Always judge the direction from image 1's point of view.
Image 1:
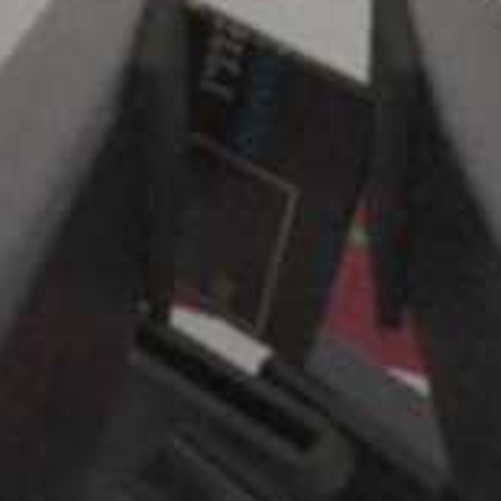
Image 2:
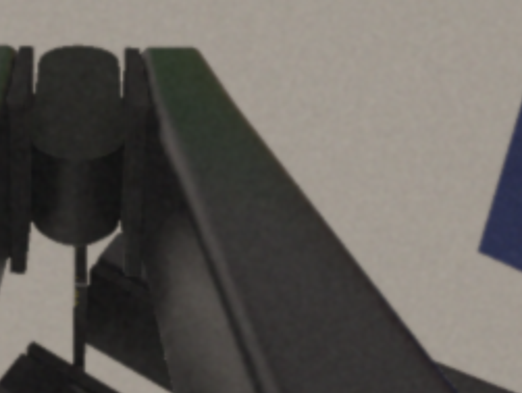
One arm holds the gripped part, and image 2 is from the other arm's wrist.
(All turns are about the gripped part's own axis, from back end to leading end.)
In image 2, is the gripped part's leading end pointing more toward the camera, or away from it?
toward

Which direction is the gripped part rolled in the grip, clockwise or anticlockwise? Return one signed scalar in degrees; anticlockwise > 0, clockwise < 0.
-32.8

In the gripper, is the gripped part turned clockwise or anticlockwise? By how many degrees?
32.8° clockwise
